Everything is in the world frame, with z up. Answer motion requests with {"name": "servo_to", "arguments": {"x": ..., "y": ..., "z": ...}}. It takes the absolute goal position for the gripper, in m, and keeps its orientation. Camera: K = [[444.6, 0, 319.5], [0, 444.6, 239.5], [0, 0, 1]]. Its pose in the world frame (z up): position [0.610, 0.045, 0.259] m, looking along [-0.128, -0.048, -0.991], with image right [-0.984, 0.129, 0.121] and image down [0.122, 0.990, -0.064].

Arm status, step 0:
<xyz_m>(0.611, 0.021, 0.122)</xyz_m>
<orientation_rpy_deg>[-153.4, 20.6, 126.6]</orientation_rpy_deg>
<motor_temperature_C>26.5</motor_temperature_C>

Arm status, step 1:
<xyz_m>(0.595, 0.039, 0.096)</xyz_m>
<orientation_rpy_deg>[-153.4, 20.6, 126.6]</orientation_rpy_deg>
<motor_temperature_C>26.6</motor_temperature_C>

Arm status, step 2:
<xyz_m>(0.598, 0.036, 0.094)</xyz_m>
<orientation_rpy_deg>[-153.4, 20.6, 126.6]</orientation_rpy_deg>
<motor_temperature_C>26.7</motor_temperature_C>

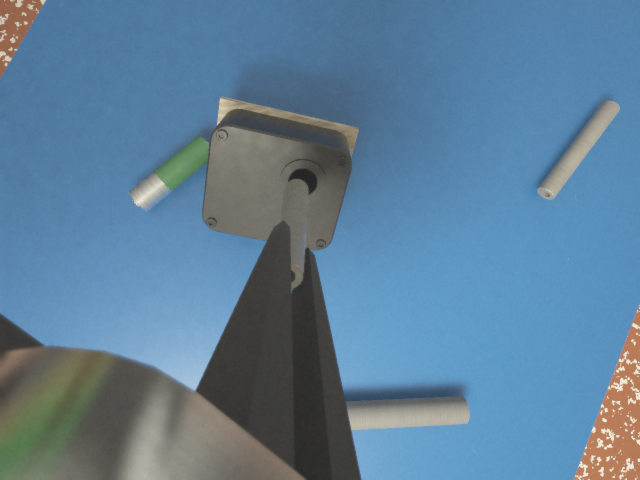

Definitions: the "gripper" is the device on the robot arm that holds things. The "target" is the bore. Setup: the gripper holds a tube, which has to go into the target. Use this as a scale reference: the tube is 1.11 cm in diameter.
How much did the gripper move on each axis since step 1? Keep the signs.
(0.003, -0.003, -0.002)

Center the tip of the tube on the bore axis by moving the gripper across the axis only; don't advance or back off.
{"name": "servo_to", "arguments": {"x": 0.595, "y": 0.034, "z": 0.096}}

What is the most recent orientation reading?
[-153.4, 20.6, 126.6]
